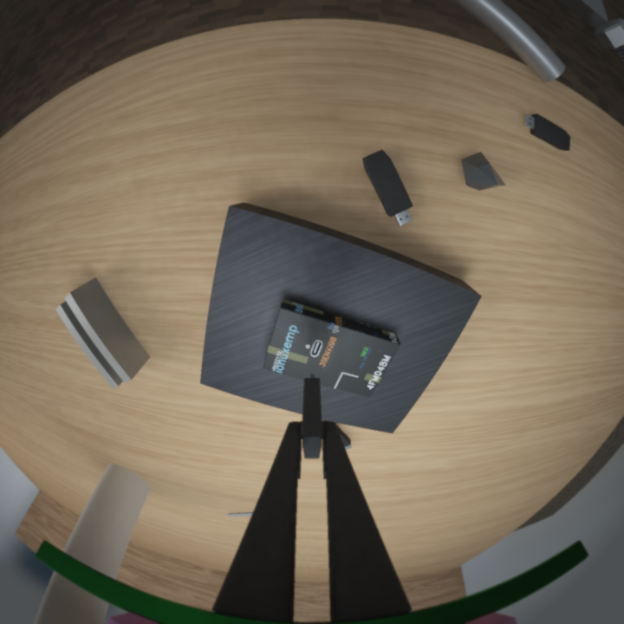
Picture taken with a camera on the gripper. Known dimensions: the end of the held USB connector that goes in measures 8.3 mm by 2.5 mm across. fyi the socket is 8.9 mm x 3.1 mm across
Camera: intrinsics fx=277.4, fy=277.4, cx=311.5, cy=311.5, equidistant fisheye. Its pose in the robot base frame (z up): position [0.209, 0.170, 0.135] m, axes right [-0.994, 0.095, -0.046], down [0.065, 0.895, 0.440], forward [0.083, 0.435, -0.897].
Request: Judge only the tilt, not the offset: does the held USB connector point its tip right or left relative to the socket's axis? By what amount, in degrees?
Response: 2° left
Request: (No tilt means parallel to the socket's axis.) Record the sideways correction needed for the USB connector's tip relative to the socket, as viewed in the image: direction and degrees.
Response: Right, 2°
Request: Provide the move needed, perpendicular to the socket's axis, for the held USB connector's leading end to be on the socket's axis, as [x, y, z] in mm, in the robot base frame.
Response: [-1.7, -4.8, 0.0]
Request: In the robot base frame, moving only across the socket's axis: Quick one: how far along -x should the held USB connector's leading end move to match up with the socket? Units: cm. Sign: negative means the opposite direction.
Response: 0.2
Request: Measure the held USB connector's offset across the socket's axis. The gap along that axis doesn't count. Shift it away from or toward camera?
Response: Toward
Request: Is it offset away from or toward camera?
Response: Away
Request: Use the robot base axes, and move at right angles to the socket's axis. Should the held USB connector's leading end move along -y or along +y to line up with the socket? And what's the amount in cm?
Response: 0.5 cm -y
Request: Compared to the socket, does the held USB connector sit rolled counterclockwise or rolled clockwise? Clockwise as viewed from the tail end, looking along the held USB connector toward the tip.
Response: counterclockwise
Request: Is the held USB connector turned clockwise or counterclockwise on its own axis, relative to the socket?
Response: counterclockwise
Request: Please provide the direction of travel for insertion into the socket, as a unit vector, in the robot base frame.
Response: [0.00, 0.00, -1.00]
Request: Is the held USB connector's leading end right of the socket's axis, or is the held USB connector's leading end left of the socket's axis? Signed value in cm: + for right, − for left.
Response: -0.1
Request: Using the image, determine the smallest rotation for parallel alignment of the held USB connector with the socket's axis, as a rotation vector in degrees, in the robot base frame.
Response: [-6, 3, 0]
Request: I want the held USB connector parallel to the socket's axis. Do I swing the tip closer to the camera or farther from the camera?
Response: closer
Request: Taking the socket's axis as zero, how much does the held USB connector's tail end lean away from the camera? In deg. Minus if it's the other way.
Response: -7
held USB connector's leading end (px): (311, 381)
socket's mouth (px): (316, 348)
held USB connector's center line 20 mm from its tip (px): (311, 410)
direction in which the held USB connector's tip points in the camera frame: [0.00, -0.33, 0.94]
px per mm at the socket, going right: 2.0
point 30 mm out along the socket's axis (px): (313, 389)
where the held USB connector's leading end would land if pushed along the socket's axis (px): (313, 356)
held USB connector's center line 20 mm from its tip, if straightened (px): (309, 414)
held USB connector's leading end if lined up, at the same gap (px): (314, 372)
